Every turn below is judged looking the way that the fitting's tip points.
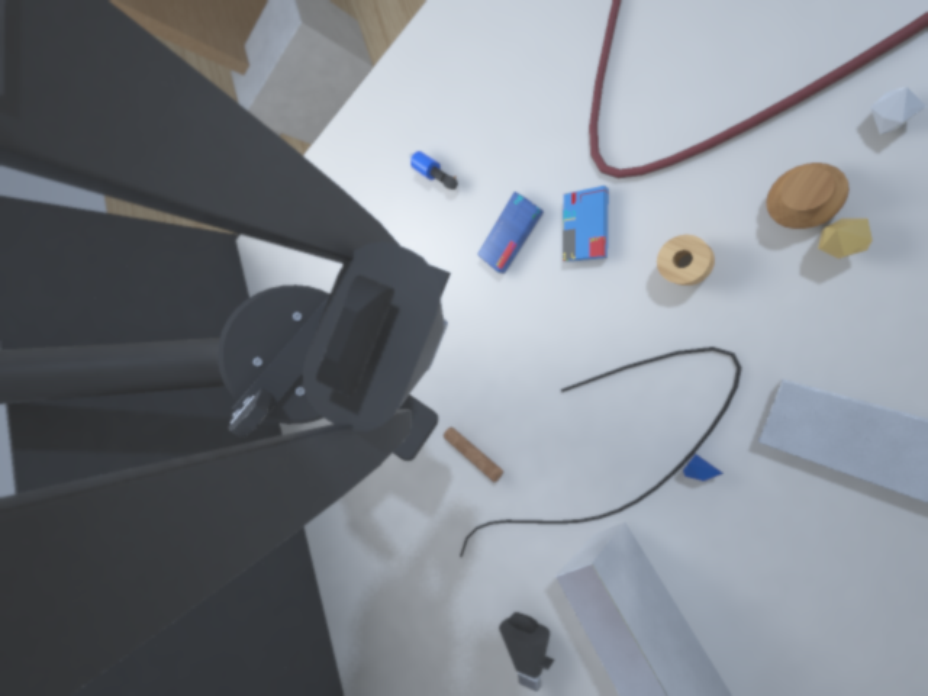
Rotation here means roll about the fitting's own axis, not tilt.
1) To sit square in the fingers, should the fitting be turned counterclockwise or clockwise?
Counterclockwise

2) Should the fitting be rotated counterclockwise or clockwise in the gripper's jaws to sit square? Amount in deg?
Counterclockwise, 23 degrees
